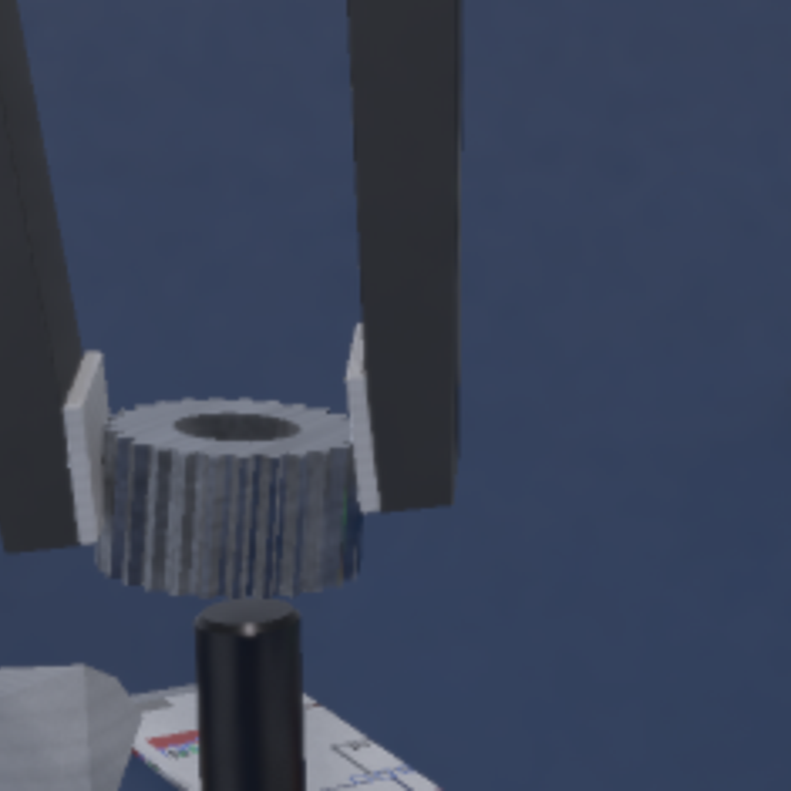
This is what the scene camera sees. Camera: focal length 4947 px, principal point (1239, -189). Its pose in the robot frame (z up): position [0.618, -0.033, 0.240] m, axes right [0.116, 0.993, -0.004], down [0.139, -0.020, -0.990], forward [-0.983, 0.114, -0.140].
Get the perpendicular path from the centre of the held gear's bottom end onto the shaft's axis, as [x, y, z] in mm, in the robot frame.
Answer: [-0.1, 2.0, 0.0]
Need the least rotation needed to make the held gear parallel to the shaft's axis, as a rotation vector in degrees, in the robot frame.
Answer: [5, 2, 0]
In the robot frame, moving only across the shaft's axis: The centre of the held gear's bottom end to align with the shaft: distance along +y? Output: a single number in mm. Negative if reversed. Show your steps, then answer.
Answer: Move right ≈ 2.0 mm, along [-0.09, 1.00, 0.00]
Move farther from the camera ≈ -0.1 mm, along [-1.00, -0.09, 0.00]
y: 2.0 × 1.0 + -0.1 × -0.09 = 2.0 mm
Final answer: +2.0
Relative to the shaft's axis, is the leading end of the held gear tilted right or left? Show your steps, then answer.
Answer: Leading end at (228, 565)
10 mm back along its center line: (233, 485)
If it were straight, that would be at (226, 486)
The difference has a component of 7.5 px right
At about 8.41 px/mm, that's 7.5 / 8.41 = 0.9 mm
Its back end leans asin(0.9 / 10) = 5° that way, so its leading end points left
Final answer: Left
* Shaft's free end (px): (247, 610)
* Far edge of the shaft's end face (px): (246, 598)
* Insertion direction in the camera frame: [0.00, 0.99, 0.14]
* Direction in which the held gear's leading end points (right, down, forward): [-0.08, 0.99, 0.09]
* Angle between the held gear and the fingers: 10°
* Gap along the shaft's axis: 5.8 mm
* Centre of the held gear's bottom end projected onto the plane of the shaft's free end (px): (230, 611)
